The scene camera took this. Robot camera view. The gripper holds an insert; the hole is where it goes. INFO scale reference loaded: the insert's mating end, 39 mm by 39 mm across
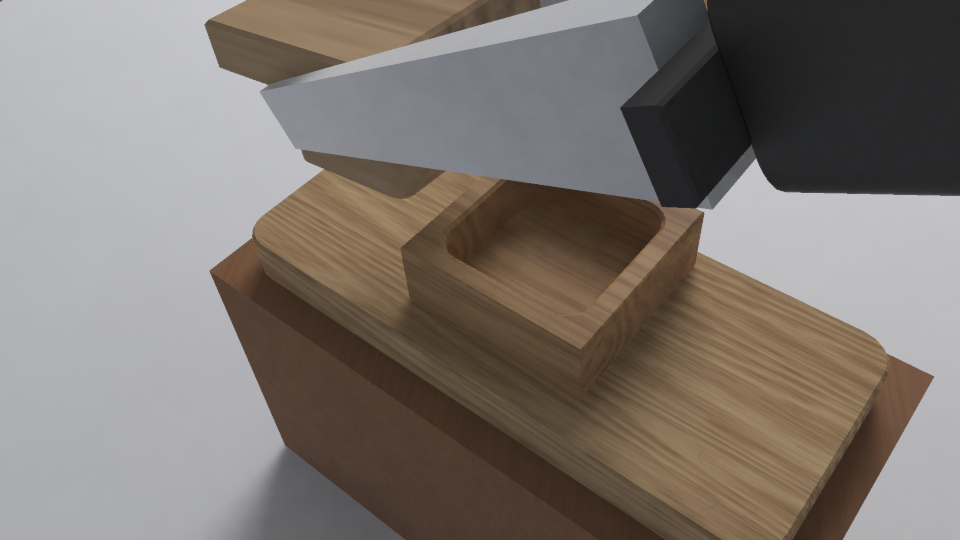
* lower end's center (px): (402, 144)
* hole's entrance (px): (553, 229)
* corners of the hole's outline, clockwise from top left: (433, 243), (535, 152), (671, 215), (574, 322)
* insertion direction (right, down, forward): [0.06, 0.67, 0.74]
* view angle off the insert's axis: 59°
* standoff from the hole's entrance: 14.4 mm
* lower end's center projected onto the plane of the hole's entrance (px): (409, 185)
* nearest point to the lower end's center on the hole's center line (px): (553, 187)
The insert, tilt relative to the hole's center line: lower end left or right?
right
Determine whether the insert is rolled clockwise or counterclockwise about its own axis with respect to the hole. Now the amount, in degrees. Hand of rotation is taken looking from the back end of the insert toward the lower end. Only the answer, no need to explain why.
0°
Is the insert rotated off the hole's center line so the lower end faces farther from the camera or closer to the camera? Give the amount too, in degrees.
closer, 7°
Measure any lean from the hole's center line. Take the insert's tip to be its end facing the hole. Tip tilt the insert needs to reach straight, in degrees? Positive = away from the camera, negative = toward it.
+7°
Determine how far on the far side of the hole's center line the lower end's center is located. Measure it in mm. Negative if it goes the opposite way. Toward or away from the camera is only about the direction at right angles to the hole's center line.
+21.1
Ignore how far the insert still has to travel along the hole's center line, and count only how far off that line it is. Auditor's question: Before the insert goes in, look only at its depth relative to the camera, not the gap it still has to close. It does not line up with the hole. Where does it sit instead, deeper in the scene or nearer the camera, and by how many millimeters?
Deeper in the scene, 21.1 mm
